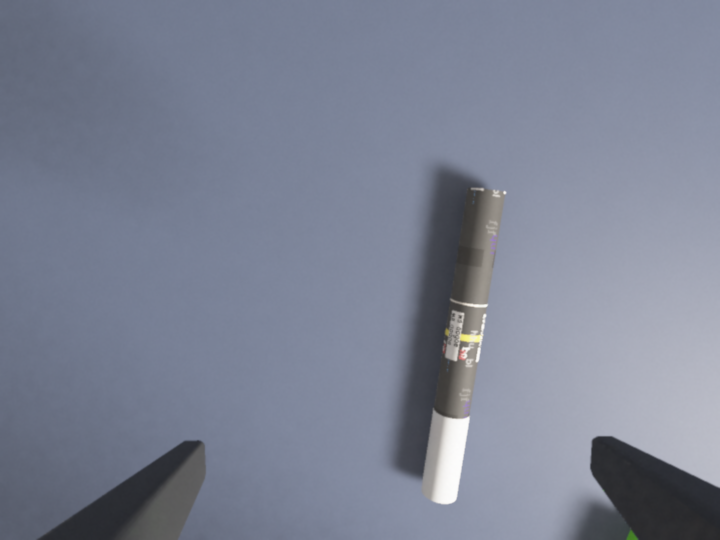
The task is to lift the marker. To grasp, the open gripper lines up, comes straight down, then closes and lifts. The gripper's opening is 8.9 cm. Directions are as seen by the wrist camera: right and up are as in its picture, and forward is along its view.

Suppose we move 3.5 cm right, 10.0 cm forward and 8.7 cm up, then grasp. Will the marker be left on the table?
Yes.
